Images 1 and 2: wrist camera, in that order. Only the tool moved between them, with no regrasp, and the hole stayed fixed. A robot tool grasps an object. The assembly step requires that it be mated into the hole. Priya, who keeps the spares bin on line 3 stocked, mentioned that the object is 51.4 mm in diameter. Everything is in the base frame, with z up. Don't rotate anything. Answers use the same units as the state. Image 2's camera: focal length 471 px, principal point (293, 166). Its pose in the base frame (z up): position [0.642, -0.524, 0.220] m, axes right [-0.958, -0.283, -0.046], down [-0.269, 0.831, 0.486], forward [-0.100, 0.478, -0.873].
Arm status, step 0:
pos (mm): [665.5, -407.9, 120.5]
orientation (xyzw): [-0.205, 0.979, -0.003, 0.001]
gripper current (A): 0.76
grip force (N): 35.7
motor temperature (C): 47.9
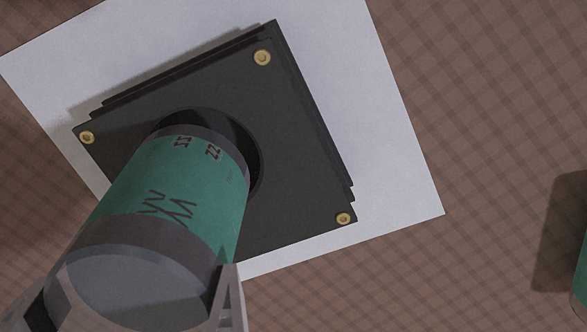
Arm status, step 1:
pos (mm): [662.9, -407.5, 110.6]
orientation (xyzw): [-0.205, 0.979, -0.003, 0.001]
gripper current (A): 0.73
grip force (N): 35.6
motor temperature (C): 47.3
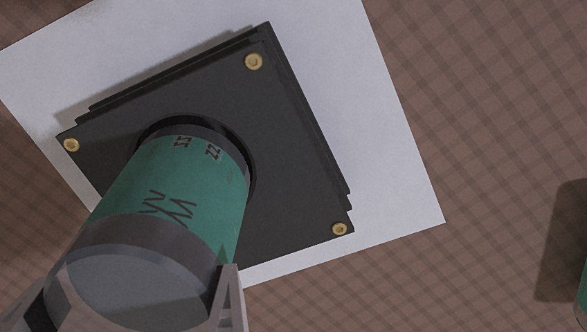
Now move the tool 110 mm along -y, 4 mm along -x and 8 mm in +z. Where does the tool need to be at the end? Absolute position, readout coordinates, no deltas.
[658.9, -517.5, 118.6]
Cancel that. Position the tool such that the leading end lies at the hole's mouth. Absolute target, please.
[663.7, -408.3, 110.3]
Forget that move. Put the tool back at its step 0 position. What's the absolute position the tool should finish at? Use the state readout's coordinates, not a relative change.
[665.5, -407.9, 120.5]
